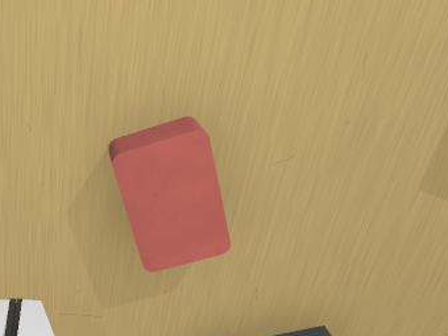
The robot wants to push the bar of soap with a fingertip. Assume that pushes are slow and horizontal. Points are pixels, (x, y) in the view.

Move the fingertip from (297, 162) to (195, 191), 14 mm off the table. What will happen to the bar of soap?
It slides along with almost no turn.
